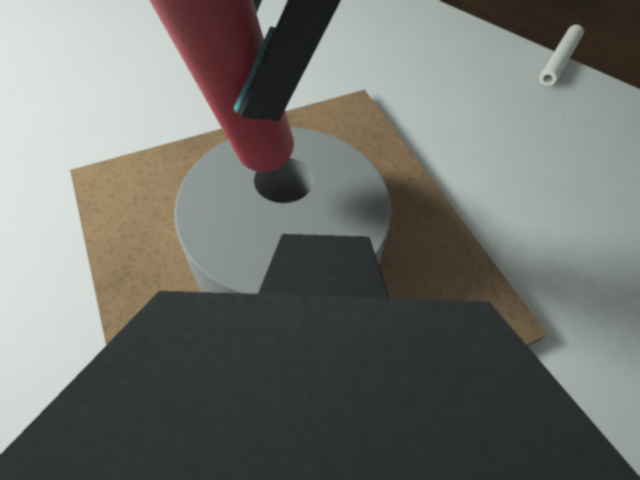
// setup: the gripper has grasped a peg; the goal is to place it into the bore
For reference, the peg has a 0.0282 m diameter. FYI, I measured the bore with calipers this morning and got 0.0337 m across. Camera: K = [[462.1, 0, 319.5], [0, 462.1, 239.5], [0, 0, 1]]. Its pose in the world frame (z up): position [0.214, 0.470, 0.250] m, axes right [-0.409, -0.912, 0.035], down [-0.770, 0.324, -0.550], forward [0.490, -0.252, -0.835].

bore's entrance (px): (283, 179)
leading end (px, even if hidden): (265, 147)
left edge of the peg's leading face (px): (241, 150)
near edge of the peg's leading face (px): (268, 169)
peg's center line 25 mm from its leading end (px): (254, 119)
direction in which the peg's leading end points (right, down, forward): [0.09, 0.29, 0.95]
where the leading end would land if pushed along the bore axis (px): (269, 194)

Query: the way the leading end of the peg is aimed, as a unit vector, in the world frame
[0.20, -0.23, -0.95]

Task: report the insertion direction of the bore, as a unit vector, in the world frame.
[0.00, 0.00, -1.00]

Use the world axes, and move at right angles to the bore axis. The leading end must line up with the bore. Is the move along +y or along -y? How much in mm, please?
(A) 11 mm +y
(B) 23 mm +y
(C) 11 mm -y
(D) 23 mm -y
C

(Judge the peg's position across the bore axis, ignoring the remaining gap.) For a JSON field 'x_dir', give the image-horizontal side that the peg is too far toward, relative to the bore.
left

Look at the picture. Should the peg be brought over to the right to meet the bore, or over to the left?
right

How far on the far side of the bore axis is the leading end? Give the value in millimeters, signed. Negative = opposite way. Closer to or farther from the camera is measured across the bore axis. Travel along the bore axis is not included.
-10

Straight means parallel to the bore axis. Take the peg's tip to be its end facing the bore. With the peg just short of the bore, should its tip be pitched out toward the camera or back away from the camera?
Out toward the camera

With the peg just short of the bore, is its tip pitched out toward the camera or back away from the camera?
Back away from the camera
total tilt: 17.9°
